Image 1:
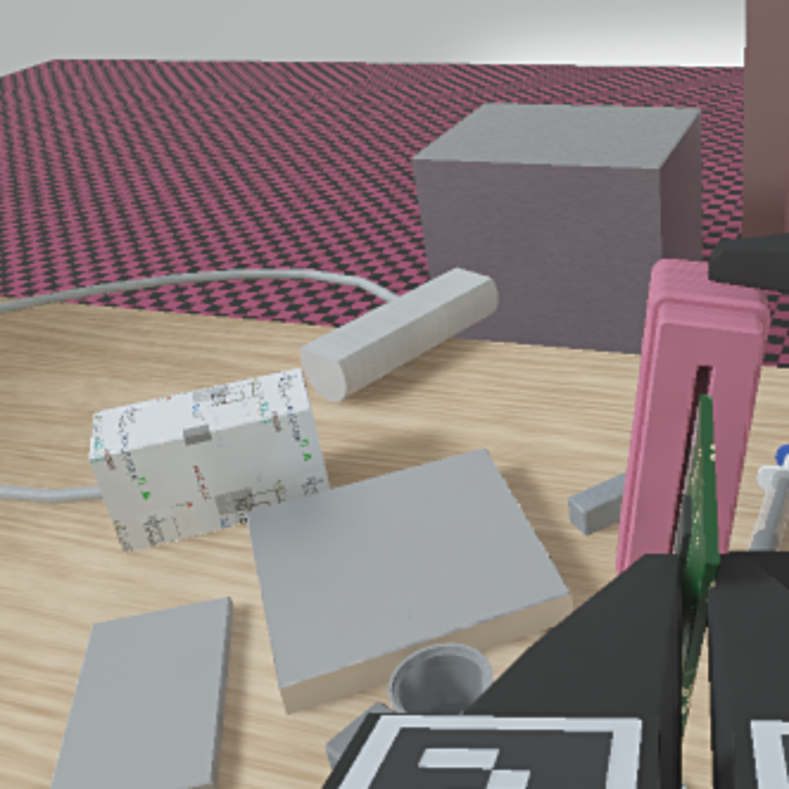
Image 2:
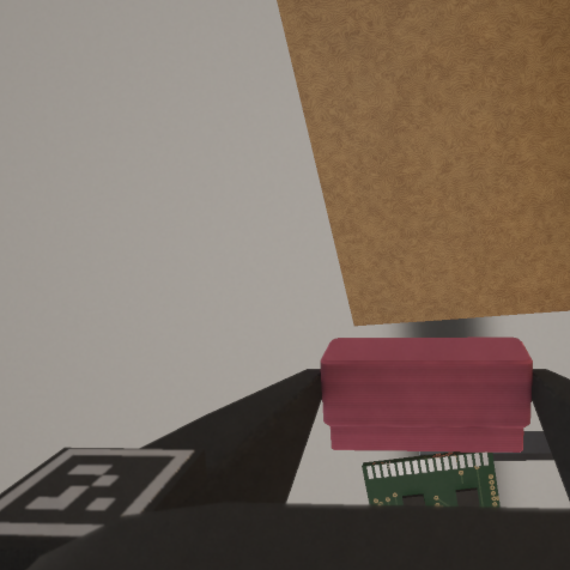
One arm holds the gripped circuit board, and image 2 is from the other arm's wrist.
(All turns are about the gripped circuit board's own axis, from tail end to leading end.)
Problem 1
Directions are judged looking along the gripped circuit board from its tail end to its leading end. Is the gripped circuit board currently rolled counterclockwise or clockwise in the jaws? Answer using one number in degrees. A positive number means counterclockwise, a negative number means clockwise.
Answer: -9
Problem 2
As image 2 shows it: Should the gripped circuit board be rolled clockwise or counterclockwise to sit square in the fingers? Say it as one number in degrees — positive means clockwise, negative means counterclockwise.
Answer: +9
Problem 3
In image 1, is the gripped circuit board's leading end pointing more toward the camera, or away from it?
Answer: away
